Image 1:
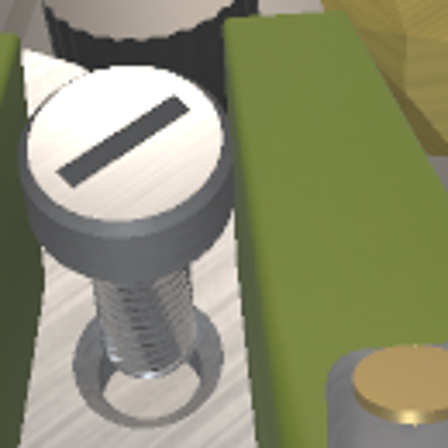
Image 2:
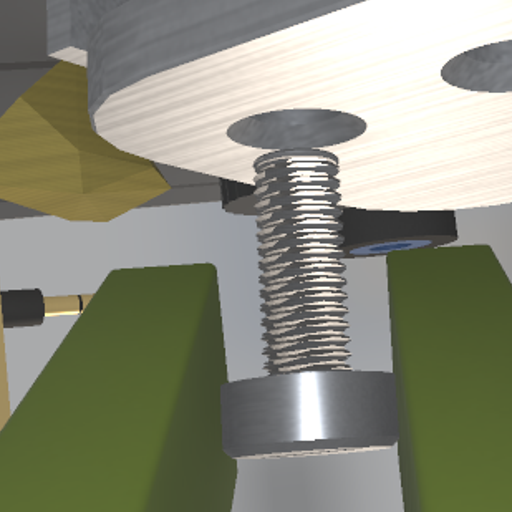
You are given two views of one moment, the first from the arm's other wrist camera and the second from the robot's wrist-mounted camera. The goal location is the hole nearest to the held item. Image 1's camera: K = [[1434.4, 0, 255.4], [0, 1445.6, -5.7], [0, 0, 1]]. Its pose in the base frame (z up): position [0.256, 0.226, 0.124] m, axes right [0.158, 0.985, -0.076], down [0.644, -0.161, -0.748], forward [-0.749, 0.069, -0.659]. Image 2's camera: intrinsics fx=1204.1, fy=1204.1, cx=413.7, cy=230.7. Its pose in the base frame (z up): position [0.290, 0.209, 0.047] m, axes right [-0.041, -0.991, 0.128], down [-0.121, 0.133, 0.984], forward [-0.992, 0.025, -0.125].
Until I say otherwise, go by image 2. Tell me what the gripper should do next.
It's lined up and straight, so guide it straight in.

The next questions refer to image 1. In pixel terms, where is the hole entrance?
(148, 358)

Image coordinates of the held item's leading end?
(149, 338)

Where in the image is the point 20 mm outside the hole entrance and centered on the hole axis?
(130, 217)

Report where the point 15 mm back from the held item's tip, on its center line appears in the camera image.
(136, 232)

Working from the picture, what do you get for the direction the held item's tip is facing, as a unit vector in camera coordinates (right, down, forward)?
[0.01, 0.70, 0.72]

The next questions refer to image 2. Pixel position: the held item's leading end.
(296, 159)

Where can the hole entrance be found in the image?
(297, 130)

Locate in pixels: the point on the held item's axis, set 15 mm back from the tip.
(305, 325)

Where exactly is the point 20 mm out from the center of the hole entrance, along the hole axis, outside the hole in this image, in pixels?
(310, 351)

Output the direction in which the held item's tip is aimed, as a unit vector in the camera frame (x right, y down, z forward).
[-0.07, -0.98, 0.21]

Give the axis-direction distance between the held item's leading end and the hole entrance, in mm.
2.6 mm

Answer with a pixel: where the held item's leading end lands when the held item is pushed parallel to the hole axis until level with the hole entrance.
(294, 131)

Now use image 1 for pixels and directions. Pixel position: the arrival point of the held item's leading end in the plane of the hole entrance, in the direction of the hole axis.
(151, 355)
